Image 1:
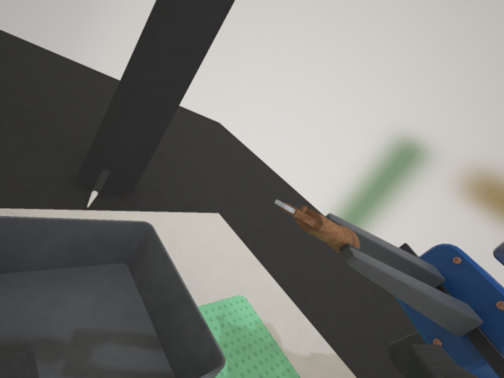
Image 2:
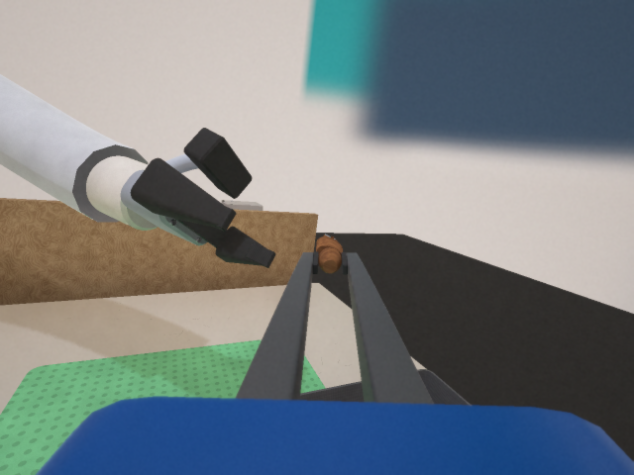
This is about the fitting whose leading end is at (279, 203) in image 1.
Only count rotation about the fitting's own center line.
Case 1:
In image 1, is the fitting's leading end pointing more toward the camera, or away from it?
Toward
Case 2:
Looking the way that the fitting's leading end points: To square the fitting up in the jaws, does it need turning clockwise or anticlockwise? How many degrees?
Anticlockwise, 24.6°
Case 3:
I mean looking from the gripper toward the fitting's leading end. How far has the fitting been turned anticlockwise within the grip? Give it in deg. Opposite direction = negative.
-24.6
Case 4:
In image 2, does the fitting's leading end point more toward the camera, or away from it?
Away
